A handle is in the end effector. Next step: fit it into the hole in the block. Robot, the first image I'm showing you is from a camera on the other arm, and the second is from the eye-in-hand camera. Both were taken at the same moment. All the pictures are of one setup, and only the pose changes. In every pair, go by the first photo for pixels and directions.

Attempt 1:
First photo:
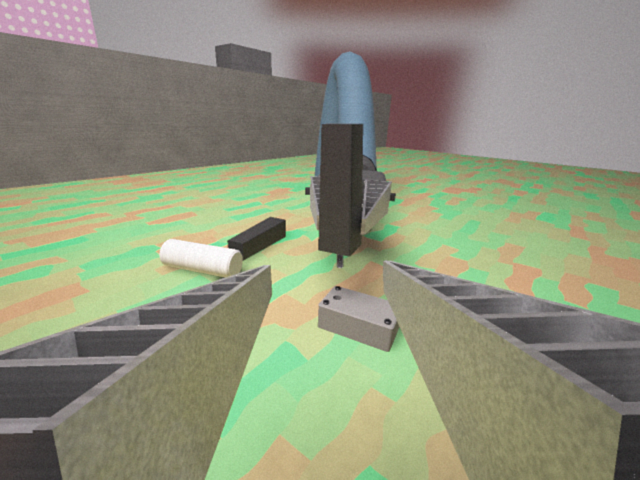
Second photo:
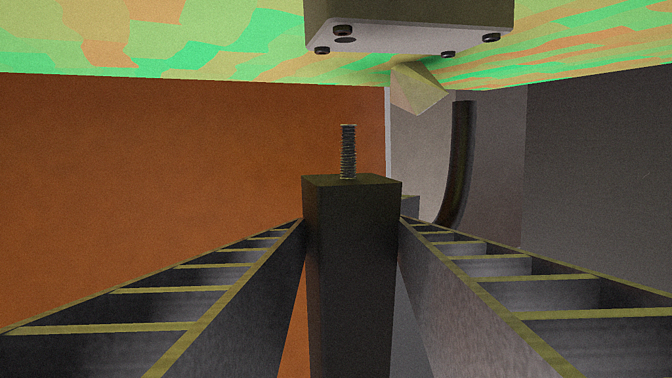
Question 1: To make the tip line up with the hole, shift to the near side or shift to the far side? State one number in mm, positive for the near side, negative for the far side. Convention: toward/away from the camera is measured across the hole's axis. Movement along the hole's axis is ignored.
5
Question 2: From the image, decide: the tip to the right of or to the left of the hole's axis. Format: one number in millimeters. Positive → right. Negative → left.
0
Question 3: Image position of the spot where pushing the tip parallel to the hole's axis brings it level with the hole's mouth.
(337, 294)
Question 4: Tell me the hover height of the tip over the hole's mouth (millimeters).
28 mm

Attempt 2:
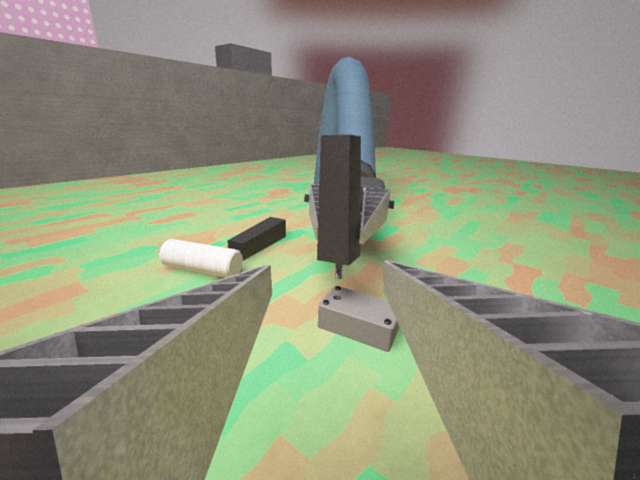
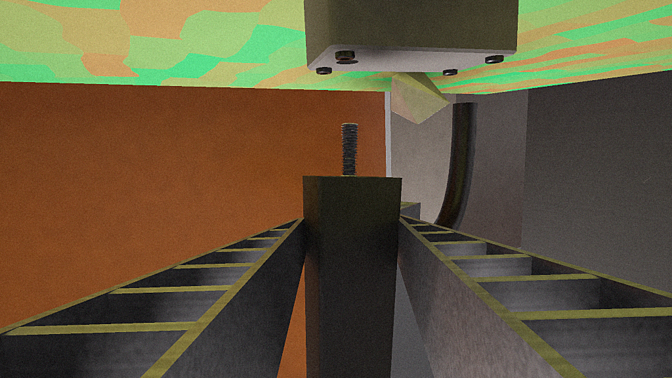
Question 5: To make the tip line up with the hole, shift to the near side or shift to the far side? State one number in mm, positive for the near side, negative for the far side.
-2
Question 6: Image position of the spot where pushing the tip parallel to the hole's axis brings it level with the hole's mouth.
(337, 298)
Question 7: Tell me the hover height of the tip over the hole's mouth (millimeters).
20 mm

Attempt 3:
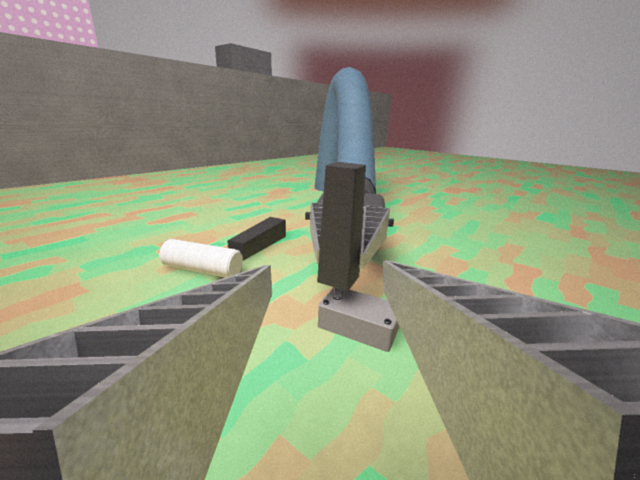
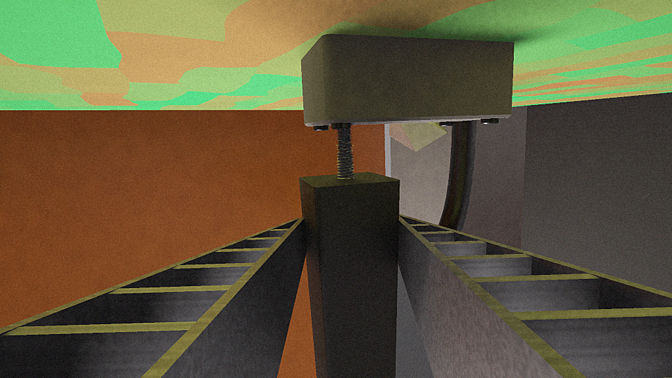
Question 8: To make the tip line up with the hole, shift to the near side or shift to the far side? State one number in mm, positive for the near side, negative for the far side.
0
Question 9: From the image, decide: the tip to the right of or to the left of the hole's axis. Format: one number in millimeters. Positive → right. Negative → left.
0
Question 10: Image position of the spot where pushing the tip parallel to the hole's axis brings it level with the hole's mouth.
(337, 297)
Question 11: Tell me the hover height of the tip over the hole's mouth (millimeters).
0 mm

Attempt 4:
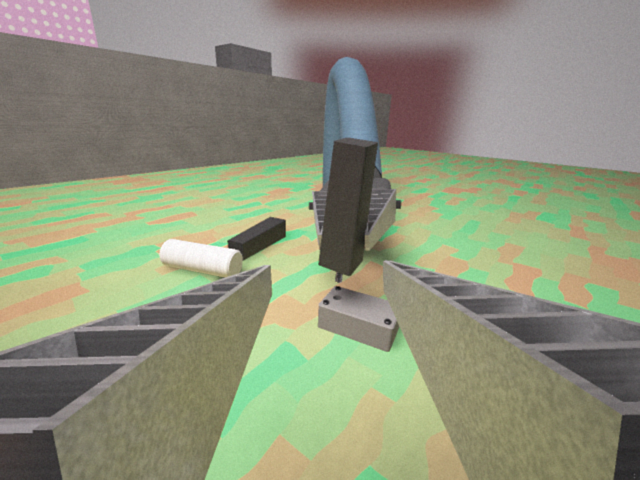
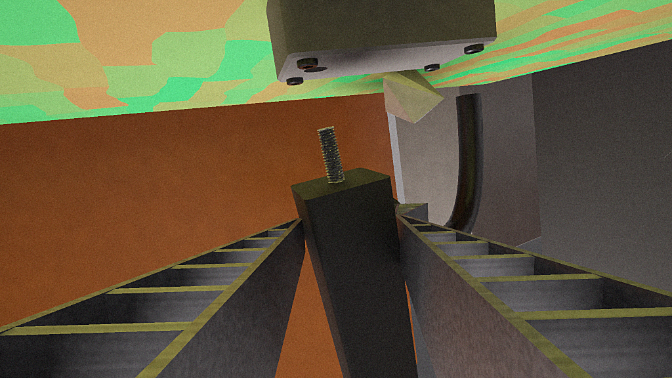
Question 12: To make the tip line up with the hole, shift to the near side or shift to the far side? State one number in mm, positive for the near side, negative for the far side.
-3
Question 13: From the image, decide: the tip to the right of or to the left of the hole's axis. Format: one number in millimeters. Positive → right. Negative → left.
0
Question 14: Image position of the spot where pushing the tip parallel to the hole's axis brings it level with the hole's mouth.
(337, 299)
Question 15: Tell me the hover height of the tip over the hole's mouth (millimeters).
18 mm
